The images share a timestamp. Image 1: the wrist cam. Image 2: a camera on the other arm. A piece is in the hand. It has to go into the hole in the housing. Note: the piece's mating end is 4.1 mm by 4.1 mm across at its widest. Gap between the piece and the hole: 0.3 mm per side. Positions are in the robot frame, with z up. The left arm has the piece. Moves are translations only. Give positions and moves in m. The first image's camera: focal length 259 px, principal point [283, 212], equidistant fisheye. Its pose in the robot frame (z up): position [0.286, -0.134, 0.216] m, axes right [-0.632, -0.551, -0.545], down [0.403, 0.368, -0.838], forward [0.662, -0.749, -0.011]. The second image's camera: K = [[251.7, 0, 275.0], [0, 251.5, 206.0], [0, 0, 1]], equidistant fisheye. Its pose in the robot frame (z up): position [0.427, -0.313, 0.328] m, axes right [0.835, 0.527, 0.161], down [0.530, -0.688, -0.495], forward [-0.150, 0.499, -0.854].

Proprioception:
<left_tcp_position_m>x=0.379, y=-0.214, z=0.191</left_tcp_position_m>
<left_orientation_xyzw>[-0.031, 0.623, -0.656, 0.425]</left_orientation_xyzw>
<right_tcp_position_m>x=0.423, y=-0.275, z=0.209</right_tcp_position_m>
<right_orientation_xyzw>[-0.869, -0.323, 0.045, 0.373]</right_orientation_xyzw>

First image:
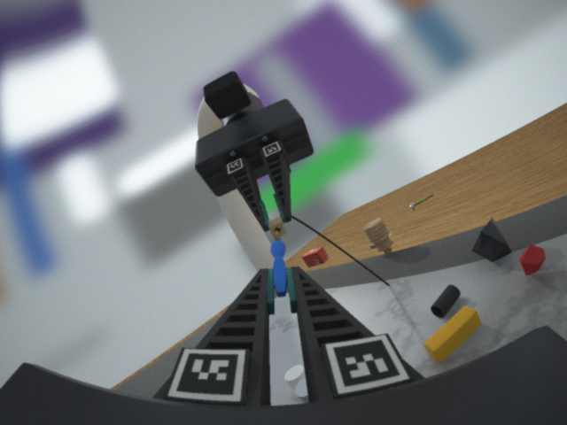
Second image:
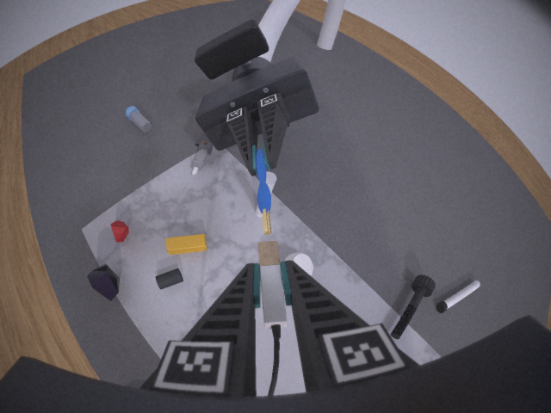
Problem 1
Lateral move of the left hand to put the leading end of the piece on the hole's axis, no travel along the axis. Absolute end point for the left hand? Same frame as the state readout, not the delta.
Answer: x=0.379, y=-0.214, z=0.191
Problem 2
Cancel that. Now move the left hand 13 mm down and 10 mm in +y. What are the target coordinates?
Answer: x=0.379, y=-0.204, z=0.178
